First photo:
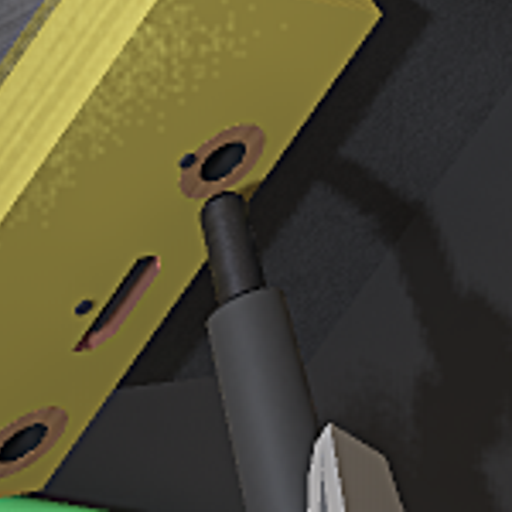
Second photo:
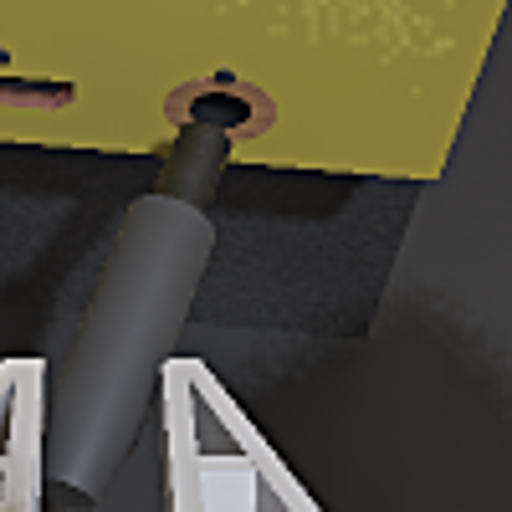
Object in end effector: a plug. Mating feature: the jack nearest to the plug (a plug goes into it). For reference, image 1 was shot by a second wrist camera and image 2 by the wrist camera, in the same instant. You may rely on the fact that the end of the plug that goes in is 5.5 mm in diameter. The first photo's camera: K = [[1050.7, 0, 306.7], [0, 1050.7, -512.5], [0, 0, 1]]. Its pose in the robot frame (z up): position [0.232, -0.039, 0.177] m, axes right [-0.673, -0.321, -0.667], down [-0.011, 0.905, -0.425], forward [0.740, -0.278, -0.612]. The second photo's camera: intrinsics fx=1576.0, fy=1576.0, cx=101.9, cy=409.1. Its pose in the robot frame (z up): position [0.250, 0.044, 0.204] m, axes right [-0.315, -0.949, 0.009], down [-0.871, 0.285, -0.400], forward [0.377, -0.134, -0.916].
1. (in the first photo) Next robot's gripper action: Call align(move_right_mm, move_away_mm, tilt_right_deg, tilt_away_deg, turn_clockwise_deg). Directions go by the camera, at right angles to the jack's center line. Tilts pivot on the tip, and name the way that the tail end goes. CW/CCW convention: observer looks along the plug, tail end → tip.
align(2.1, 1.0, 12, -8, 0)
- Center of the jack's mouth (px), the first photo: (223, 161)
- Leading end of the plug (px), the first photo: (220, 199)
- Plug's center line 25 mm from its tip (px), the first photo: (285, 472)
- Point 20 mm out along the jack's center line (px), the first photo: (302, 328)
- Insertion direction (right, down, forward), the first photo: [-0.48, -0.38, 0.79]
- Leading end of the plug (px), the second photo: (207, 132)
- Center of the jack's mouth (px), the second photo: (220, 110)
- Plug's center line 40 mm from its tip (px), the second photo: (66, 488)
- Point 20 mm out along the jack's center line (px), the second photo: (205, 285)
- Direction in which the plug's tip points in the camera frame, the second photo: [0.34, -0.85, 0.39]
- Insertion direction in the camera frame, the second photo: [0.10, -0.91, 0.40]
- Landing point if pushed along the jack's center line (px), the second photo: (210, 97)
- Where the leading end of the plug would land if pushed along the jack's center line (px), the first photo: (205, 168)
